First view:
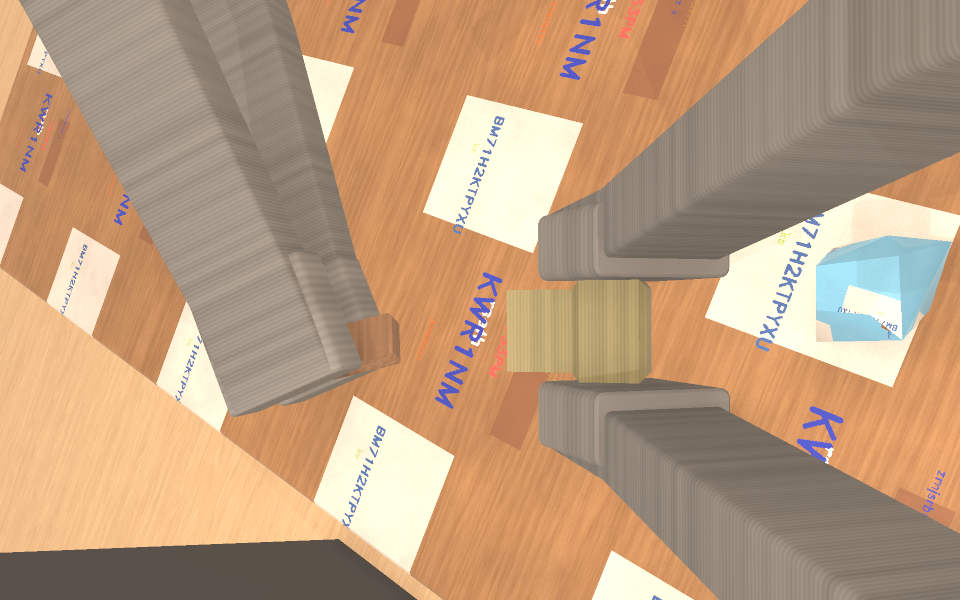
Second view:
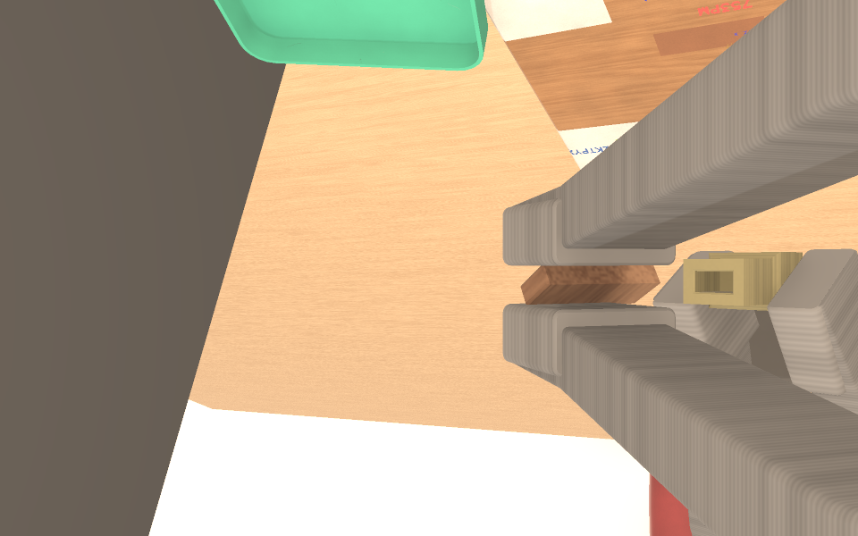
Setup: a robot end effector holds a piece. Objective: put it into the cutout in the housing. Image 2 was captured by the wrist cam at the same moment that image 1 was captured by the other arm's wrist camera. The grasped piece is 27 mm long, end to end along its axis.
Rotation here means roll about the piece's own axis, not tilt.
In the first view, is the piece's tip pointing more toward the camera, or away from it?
Toward
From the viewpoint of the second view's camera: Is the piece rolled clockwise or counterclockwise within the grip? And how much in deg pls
Counterclockwise, 29°
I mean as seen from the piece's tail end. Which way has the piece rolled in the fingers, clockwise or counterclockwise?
Counterclockwise
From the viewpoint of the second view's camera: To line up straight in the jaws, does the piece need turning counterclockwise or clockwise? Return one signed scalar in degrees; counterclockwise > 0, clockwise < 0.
-29
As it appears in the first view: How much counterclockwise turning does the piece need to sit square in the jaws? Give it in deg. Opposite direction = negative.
29
